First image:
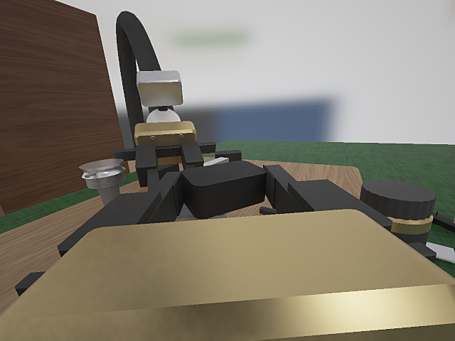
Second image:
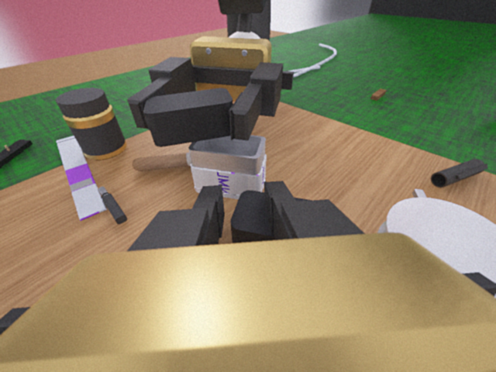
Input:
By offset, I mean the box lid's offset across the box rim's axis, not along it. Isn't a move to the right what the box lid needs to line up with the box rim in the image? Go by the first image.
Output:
No
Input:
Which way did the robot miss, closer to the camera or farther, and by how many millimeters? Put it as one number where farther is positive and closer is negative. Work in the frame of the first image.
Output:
-4 mm
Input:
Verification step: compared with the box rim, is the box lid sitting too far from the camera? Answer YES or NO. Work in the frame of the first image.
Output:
NO
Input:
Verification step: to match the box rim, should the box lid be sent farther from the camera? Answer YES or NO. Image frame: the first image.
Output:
YES
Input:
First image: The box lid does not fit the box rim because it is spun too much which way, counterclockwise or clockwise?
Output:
counterclockwise
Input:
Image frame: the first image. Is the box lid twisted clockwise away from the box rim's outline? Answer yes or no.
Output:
No
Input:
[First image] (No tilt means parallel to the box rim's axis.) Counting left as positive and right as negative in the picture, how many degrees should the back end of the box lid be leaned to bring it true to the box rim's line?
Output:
4°
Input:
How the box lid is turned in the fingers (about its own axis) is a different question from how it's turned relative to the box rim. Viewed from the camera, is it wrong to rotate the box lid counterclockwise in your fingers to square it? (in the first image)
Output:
Yes
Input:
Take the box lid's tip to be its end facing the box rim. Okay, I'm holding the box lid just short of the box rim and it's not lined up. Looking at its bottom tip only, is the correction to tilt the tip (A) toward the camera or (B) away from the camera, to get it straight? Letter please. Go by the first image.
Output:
A
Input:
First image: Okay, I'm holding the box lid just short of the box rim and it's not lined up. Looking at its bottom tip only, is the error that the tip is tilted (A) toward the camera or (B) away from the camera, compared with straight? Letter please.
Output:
B
